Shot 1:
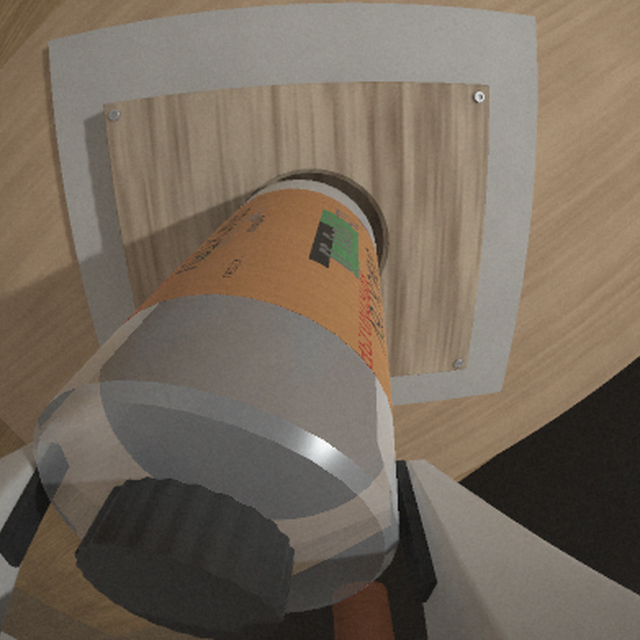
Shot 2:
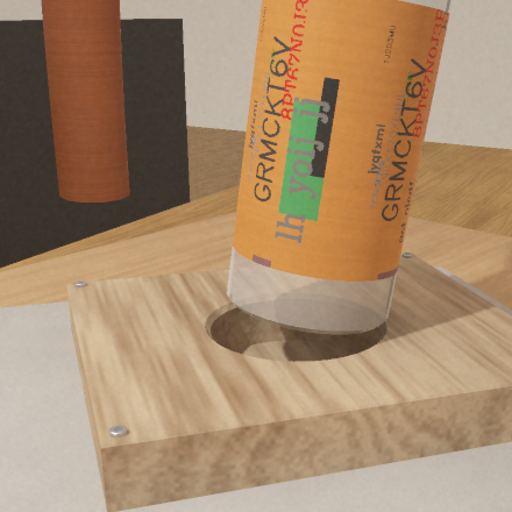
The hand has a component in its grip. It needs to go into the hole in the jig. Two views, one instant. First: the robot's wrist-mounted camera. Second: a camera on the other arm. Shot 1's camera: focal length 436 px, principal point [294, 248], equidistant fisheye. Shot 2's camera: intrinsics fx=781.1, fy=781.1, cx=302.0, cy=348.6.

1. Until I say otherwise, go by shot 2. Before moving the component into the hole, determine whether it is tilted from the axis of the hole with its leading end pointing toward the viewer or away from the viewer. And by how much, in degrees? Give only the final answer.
2 degrees toward
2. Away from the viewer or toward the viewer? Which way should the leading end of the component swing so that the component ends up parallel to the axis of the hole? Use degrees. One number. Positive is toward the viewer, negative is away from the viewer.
-2
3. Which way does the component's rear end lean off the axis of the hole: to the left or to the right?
right
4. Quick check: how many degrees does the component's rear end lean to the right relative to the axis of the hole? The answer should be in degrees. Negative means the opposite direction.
+8
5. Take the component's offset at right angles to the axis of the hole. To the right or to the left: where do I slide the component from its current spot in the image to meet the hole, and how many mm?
To the left, 4.1 mm
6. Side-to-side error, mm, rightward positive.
4.1 mm
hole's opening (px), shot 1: [310, 247]
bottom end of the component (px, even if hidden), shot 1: [301, 251]
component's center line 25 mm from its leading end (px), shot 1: [293, 274]
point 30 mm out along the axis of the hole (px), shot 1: [313, 274]
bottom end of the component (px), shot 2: [307, 305]
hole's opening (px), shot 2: [296, 323]
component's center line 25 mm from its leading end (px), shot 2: [317, 242]
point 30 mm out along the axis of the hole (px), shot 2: [297, 247]
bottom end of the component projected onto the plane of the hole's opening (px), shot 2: [306, 323]
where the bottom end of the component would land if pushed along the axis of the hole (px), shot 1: [301, 245]
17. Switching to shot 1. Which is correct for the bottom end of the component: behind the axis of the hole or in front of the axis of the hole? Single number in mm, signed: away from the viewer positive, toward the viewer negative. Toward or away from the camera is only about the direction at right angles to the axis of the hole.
-1.3
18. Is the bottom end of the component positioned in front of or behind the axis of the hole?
in front
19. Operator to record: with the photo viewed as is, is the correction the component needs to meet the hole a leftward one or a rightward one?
Rightward
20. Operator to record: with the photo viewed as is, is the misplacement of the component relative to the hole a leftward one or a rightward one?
Leftward
